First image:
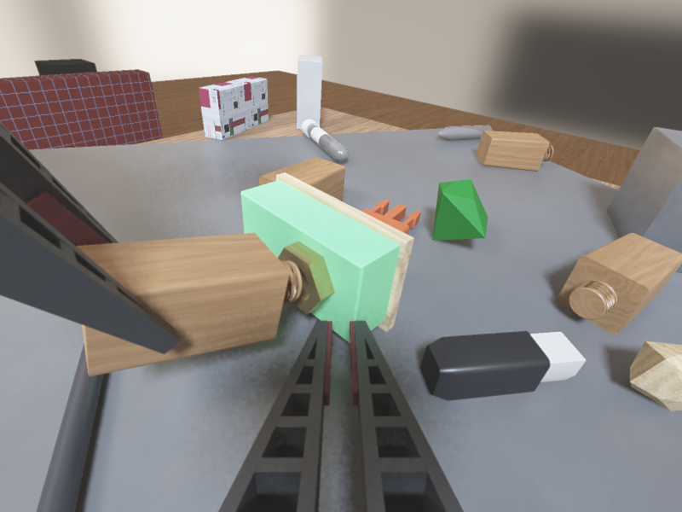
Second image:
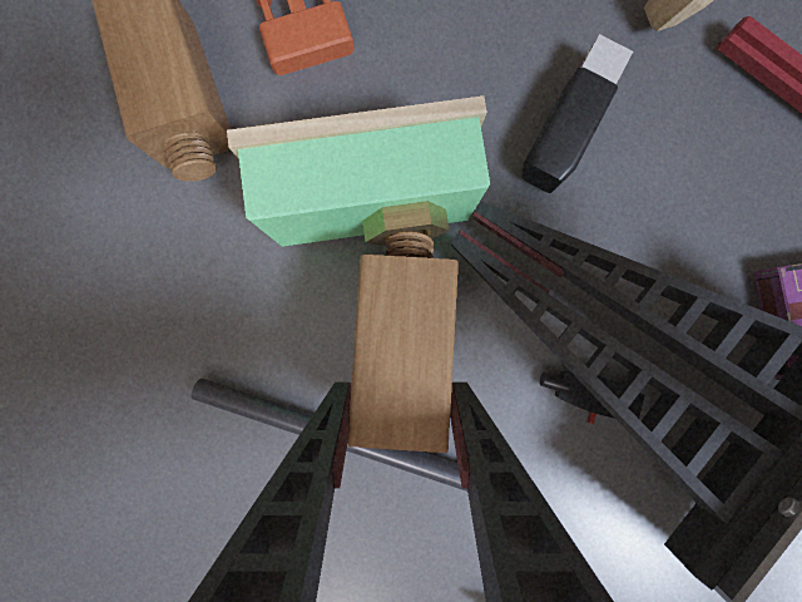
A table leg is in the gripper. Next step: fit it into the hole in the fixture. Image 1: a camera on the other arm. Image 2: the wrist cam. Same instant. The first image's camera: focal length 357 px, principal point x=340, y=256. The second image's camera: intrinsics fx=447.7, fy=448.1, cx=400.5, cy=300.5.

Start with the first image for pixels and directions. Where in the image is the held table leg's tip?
x=292, y=280
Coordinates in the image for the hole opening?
x=295, y=281
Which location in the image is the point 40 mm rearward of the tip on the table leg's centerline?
x=181, y=296
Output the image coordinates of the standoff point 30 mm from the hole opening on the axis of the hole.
x=227, y=318
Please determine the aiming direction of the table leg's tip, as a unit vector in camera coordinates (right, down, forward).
[0.79, -0.08, 0.61]
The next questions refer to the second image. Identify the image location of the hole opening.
x=407, y=236
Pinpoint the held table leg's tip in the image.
x=410, y=241
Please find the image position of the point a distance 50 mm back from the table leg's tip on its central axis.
x=401, y=394
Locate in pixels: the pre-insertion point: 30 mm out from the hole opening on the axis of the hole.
x=420, y=324
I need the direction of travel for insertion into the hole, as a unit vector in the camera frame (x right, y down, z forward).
[-0.14, -0.99, 0.08]
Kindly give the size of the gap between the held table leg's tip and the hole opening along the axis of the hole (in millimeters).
2.3 mm
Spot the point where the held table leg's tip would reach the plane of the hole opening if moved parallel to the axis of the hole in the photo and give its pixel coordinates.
x=409, y=234
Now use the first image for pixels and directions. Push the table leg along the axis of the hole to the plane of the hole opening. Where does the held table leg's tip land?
x=296, y=278
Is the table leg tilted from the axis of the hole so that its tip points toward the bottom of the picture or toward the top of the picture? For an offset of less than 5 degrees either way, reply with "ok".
down
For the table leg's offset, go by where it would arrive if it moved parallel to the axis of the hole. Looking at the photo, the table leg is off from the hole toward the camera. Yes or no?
Yes
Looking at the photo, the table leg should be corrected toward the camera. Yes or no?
No
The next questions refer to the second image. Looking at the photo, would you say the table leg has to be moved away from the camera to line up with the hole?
Yes
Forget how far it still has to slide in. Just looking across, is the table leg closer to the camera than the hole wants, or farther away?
closer
